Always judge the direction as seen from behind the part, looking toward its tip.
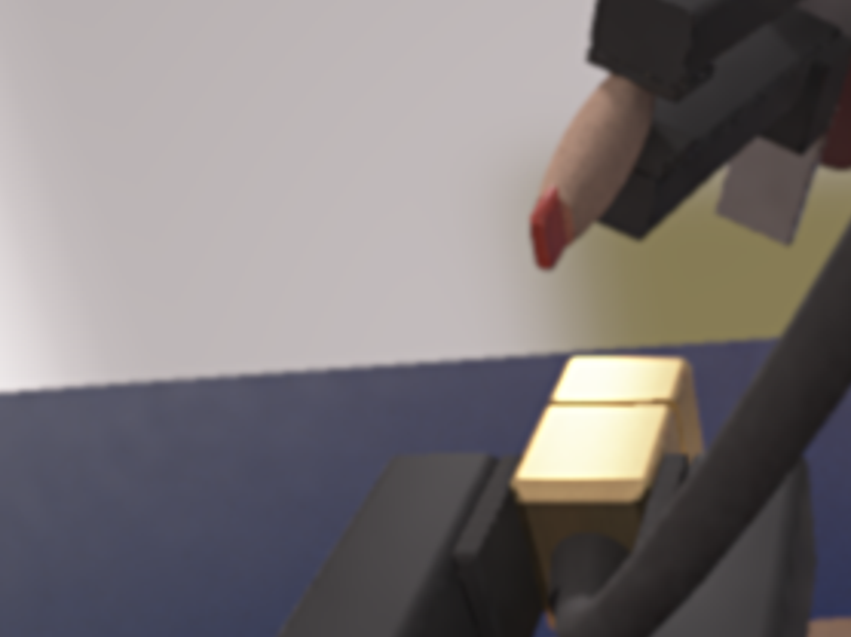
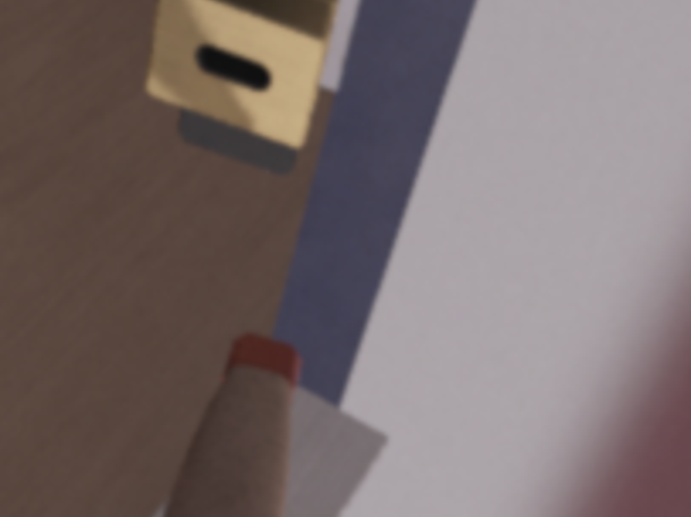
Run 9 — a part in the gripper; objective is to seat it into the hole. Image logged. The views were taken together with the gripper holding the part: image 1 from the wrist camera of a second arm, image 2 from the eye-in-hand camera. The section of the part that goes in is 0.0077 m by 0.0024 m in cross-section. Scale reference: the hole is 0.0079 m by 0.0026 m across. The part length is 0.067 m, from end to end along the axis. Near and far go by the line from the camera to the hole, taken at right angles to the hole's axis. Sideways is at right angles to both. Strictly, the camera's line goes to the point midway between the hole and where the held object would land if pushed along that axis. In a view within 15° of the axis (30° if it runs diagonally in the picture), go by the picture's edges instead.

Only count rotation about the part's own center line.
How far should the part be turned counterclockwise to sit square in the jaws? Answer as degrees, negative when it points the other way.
19
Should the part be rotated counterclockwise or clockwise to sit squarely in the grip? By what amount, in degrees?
counterclockwise, 19 degrees
